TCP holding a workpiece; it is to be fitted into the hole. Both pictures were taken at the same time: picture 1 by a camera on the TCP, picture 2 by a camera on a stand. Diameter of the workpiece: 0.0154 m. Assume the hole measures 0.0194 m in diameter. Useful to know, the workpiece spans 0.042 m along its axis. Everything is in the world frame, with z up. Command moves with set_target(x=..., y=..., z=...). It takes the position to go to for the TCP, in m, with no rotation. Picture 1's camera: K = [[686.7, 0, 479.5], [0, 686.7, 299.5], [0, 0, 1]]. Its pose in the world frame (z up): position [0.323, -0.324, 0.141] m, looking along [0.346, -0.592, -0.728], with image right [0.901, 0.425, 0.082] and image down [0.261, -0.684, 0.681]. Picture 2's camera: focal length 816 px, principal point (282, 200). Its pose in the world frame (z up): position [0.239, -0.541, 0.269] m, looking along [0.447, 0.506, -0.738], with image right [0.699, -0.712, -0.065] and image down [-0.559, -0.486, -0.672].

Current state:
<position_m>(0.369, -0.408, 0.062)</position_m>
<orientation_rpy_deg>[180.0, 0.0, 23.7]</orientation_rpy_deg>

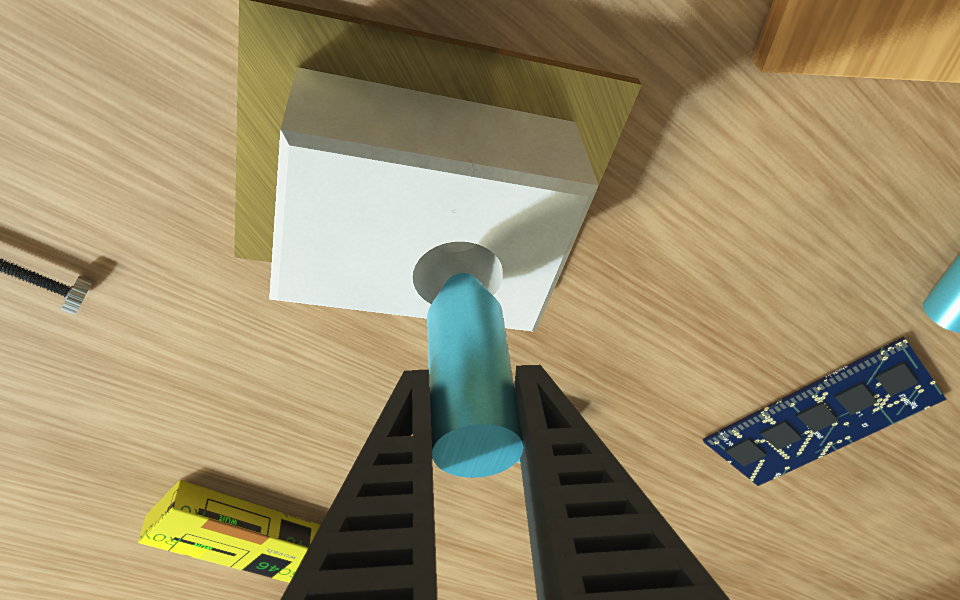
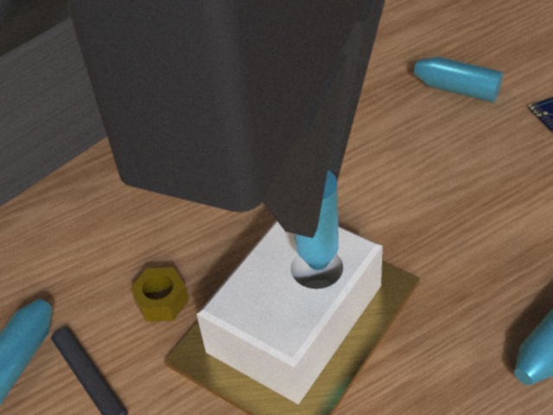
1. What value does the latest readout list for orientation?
[180.0, 0.0, 23.7]
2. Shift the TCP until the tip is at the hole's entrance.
set_target(x=0.368, y=-0.408, z=0.059)
